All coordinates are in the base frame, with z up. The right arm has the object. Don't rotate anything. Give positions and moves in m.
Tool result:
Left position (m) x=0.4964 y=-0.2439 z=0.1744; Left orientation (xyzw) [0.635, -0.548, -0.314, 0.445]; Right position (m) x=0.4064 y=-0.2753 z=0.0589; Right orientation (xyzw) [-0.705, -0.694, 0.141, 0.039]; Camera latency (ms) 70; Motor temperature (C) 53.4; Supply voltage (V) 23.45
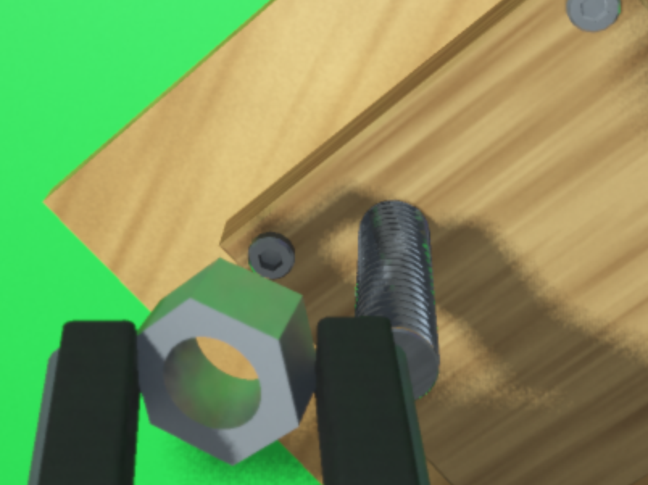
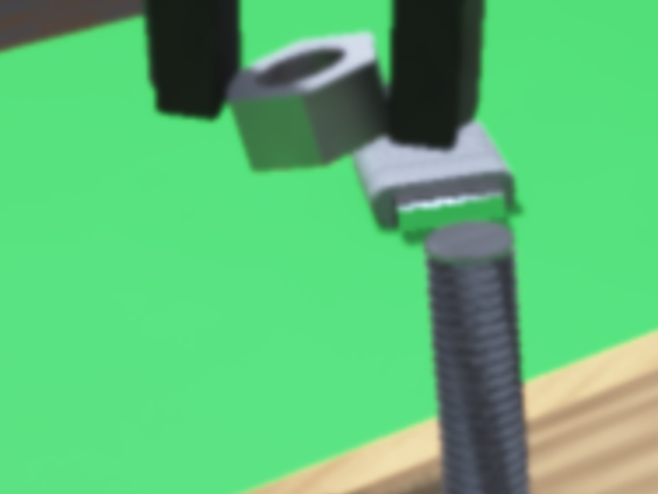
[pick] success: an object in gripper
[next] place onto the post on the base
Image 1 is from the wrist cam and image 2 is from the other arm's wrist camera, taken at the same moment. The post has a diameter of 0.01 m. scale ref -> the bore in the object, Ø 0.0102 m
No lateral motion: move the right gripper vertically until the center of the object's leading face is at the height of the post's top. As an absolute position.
x=0.4064 y=-0.2753 z=0.0508
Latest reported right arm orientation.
[-0.705, -0.694, 0.141, 0.039]
